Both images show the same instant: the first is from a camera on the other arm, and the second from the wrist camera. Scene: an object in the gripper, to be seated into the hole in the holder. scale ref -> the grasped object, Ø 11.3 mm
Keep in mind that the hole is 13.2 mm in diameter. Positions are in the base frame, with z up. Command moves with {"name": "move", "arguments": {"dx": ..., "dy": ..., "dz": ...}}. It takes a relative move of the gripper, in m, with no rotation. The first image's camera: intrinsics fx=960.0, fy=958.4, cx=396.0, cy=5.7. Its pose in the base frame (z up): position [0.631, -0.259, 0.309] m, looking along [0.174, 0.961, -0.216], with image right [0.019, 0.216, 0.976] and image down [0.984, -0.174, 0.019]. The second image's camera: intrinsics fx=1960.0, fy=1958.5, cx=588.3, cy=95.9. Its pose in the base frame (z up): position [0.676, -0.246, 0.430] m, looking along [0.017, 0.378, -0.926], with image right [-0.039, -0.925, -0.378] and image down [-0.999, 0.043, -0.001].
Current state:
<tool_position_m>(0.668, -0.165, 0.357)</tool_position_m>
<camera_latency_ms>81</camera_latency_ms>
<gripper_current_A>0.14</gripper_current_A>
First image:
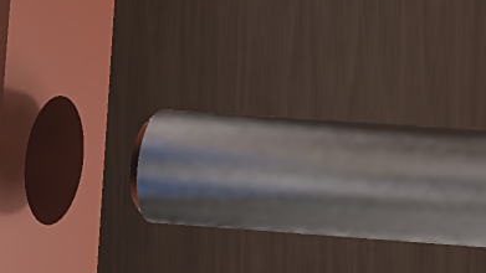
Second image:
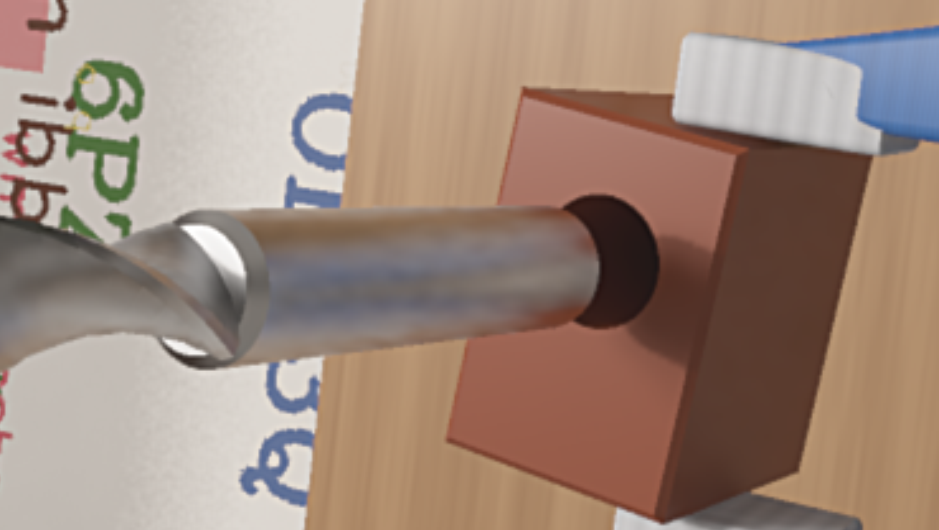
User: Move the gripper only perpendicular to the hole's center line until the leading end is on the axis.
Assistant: {"name": "move", "arguments": {"dx": 0.000, "dy": 0.000, "dz": 0.000}}
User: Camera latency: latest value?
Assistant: 81 ms
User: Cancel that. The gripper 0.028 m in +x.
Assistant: {"name": "move", "arguments": {"dx": 0.028, "dy": 0.000, "dz": 0.000}}
